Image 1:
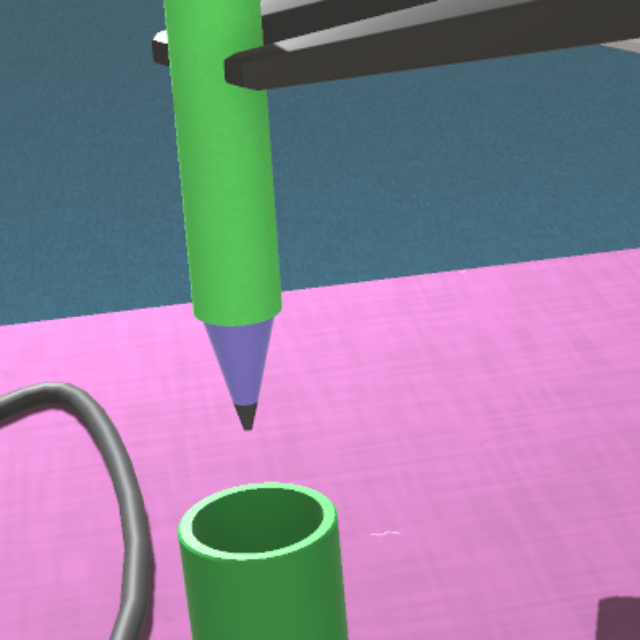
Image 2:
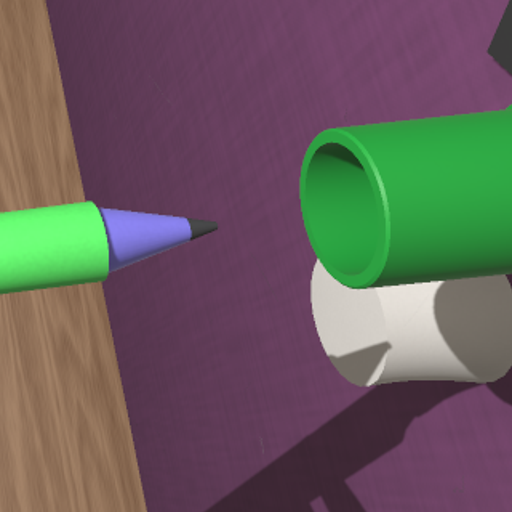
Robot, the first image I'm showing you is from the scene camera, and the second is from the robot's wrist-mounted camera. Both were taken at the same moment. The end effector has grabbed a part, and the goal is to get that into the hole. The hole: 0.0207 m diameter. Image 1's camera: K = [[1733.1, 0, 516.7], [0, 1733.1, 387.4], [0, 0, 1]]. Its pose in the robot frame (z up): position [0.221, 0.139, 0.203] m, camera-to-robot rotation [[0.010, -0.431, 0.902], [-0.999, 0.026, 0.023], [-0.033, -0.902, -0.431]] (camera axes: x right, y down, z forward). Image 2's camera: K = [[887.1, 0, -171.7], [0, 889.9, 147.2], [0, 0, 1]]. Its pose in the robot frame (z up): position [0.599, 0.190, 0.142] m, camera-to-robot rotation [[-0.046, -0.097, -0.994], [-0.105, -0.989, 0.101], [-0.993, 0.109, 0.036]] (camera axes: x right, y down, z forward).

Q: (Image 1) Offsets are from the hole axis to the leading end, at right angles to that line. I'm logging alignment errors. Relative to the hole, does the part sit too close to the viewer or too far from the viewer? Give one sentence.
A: It sits too close to the viewer.
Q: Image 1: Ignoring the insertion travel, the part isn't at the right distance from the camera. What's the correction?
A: Move it farther from the camera.
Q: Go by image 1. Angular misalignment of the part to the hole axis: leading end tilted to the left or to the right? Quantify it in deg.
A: left, 1°
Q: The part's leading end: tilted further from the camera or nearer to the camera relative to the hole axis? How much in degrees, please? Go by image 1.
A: nearer, 1°
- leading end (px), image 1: (247, 429)
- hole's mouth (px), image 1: (257, 519)
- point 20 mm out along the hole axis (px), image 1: (244, 405)
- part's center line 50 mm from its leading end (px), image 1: (220, 103)
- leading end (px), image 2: (216, 225)
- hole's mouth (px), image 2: (339, 208)
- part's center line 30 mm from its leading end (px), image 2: (30, 249)
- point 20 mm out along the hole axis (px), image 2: (209, 222)
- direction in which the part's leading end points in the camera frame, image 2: [0.99, -0.13, -0.01]
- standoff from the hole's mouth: 17.7 mm
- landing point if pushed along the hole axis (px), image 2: (328, 214)
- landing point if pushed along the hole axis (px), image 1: (259, 531)
